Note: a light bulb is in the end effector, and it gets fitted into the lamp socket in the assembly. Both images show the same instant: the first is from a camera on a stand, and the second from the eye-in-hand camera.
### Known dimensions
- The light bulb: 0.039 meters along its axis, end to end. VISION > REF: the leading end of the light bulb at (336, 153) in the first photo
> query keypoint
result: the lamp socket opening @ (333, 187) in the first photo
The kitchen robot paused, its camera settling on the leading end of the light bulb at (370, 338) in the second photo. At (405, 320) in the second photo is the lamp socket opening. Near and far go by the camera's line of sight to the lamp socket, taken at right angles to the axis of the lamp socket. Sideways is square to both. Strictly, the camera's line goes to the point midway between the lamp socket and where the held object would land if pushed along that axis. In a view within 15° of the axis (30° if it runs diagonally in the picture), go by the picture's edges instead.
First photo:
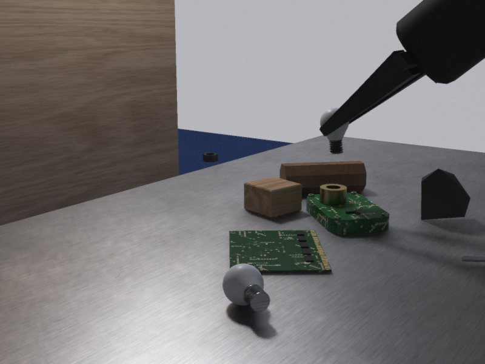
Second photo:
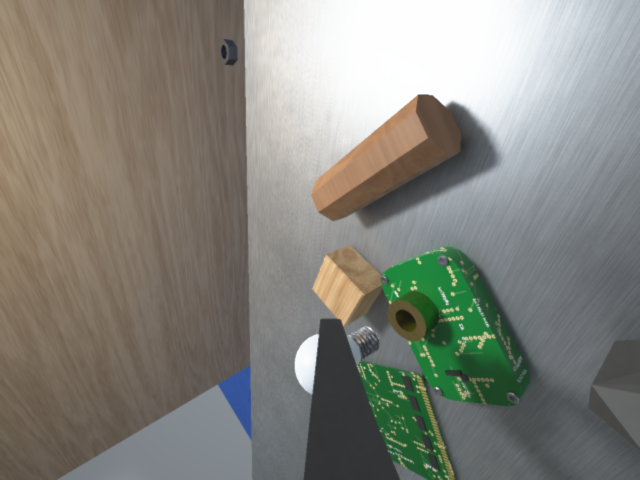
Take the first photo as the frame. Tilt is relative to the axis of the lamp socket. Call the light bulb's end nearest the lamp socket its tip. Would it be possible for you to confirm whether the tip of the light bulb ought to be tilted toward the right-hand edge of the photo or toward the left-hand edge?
It ought to be tilted toward the left-hand edge.
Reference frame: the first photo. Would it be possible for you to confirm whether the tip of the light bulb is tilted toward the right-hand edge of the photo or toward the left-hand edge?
It is tilted toward the right-hand edge.
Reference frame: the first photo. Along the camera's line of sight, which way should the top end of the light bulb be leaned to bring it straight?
Toward the camera
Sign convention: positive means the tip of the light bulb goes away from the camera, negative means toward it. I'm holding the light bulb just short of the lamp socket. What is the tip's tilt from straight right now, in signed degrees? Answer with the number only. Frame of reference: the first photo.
-2
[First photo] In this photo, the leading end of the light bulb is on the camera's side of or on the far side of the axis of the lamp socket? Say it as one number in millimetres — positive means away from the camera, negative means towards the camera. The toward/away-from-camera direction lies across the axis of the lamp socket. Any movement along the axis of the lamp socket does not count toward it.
+5.2
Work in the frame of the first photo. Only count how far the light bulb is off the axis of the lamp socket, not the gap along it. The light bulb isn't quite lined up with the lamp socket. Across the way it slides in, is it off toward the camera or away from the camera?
away
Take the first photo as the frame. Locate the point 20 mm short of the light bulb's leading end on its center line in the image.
(334, 129)
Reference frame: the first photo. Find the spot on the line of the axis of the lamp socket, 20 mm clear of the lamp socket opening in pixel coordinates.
(334, 164)
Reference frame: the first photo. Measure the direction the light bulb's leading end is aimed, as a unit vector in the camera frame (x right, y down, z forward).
[0.09, 0.98, 0.19]
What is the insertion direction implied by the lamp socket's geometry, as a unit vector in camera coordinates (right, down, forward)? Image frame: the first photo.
[0.00, 0.97, 0.24]
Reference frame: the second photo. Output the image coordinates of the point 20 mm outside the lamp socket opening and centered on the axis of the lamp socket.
(381, 338)
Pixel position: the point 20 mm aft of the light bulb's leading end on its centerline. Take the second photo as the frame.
(337, 357)
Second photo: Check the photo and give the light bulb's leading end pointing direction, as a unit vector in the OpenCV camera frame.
[0.82, -0.24, 0.52]
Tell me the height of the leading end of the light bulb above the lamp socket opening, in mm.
28.6
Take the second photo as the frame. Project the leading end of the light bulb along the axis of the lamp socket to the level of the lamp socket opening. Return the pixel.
(406, 312)
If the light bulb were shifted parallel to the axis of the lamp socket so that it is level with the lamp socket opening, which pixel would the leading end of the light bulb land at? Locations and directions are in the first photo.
(335, 185)
